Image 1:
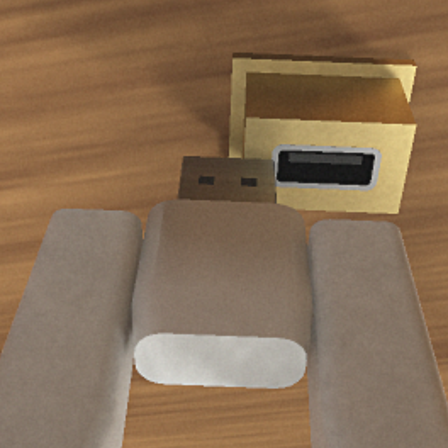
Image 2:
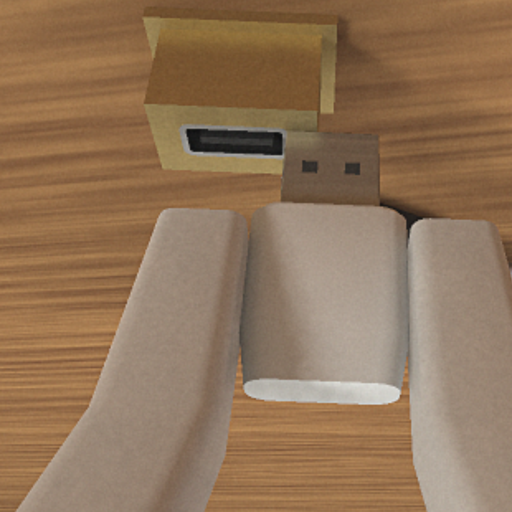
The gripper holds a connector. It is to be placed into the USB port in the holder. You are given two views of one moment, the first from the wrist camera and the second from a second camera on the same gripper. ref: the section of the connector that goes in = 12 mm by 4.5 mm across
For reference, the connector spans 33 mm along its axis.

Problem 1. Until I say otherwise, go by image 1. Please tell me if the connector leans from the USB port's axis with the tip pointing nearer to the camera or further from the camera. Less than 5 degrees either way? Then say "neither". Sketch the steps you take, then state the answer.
Tip at (228, 171)
30 mm back along its center line: (221, 336)
If it were straight, that would be at (221, 336)
The difference has a component of 0.0 px nearer to the camera
At about 7.13 px/mm, that's 0.0 / 7.13 = 0.0 mm
Its rear end leans asin(0.0 / 30) = 0° that way
Answer: neither
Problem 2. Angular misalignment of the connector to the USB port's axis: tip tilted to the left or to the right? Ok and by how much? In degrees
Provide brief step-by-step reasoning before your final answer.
Tip at (228, 171)
30 mm back along its center line: (221, 336)
If it were straight, that would be at (221, 336)
The difference has a component of 0.0 px to the left
At about 9.99 px/mm, that's 0.0 / 9.99 = 0.0 mm
Its rear end leans asin(0.0 / 30) = 0° that way
Answer: 0 degrees
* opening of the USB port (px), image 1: (325, 167)
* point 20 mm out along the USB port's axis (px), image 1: (340, 267)
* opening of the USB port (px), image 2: (235, 141)
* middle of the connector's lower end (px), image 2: (332, 142)
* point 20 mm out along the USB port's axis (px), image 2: (217, 278)
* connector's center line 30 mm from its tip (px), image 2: (323, 362)
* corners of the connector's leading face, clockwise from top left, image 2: (285, 129), (379, 133), (376, 154), (286, 150)
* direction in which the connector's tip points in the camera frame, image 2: [0.03, -0.84, 0.54]
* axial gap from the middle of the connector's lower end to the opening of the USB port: 0.2 mm
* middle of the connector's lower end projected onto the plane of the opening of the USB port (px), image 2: (332, 141)
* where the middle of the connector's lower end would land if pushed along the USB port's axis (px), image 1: (228, 170)
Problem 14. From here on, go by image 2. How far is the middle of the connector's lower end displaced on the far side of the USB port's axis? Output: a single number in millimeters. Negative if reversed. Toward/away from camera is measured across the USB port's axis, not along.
-2.1
